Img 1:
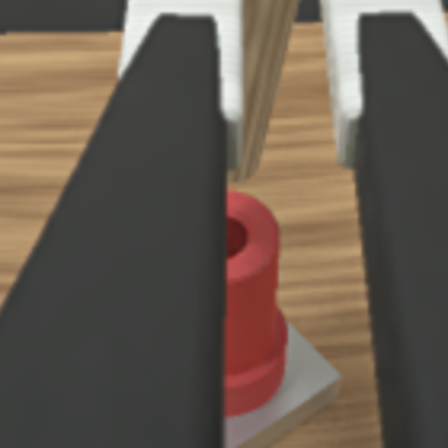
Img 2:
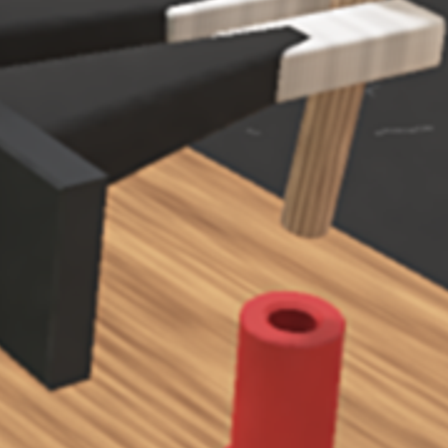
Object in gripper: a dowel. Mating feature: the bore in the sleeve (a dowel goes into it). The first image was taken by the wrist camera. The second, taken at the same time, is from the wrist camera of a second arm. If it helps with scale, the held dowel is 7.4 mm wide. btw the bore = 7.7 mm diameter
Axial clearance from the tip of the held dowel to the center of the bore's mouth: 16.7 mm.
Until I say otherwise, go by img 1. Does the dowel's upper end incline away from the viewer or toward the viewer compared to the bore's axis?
Away
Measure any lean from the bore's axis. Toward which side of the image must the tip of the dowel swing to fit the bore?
Right
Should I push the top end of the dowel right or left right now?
Left
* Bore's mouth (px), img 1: [219, 233]
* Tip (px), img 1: [229, 160]
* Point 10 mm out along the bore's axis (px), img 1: [218, 189]
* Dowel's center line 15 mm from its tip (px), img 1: [247, 74]
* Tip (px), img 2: [304, 224]
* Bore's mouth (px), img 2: [292, 316]
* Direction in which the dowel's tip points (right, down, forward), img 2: [-0.13, 0.89, 0.44]
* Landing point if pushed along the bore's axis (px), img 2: [296, 321]
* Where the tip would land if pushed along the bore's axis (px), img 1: [229, 236]
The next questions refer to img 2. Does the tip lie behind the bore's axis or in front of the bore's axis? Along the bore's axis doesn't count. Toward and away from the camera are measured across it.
In front
